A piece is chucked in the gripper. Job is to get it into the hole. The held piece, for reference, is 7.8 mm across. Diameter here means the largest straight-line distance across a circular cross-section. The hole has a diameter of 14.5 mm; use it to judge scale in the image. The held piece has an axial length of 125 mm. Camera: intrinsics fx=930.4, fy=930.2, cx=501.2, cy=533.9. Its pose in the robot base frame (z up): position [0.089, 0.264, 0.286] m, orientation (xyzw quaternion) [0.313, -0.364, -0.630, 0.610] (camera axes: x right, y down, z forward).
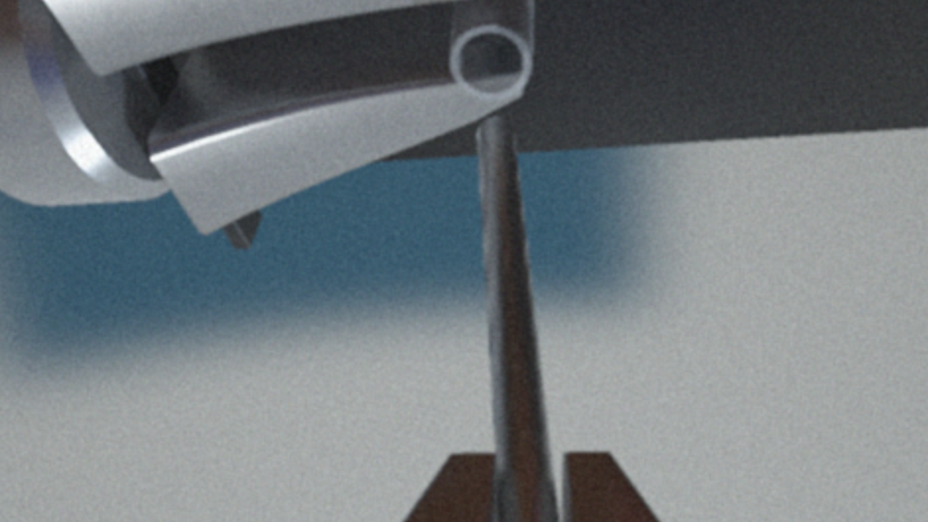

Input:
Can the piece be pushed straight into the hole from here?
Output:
Not yet. Tilt the piece's back end 3° left and 14° away from the camera, pivoting on its tip. Then slide it straight in.
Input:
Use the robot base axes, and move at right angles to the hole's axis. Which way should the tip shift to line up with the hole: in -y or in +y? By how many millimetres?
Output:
2 mm +y
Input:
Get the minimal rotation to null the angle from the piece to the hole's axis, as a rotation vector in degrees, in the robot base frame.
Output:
[-2, -13, 5]
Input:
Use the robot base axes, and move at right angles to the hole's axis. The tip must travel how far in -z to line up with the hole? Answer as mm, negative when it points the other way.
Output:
0
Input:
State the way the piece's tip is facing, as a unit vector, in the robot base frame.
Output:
[-0.96, 0.09, -0.26]
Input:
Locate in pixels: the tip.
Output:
[495, 135]
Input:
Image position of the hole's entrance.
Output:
[490, 63]
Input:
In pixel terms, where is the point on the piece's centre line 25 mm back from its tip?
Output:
[500, 193]
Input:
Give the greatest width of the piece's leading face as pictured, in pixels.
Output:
38
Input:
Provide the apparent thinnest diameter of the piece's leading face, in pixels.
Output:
37
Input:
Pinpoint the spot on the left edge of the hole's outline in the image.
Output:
[457, 61]
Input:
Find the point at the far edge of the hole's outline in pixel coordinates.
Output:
[488, 93]
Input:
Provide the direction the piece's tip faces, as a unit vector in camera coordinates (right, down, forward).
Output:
[-0.04, -0.73, 0.68]
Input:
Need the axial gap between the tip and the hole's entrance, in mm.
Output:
23
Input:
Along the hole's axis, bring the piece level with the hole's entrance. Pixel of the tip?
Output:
[499, 65]
